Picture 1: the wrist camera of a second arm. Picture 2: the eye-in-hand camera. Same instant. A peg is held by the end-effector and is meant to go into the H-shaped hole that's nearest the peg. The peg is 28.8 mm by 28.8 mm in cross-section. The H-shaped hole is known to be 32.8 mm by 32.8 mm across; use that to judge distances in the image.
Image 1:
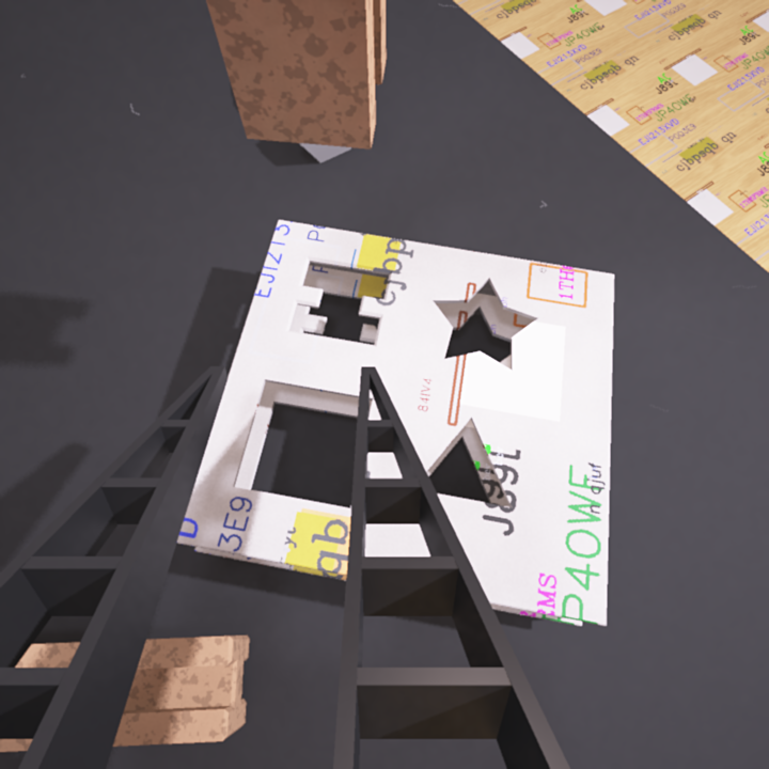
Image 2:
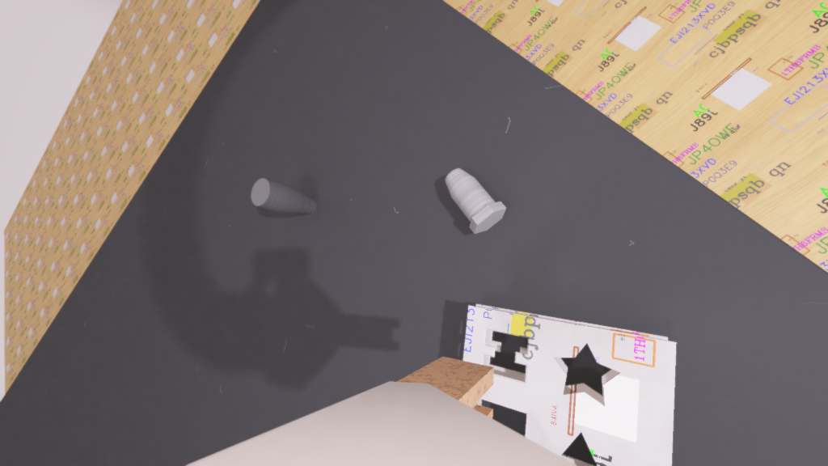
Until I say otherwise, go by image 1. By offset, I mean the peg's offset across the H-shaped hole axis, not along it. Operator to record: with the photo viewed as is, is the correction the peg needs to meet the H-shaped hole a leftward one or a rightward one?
Rightward
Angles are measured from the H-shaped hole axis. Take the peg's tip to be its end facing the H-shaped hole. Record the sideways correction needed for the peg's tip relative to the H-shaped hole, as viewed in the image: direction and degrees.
Left, 2°
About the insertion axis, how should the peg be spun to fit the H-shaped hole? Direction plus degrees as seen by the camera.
CW 4°
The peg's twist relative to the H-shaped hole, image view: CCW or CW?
CCW
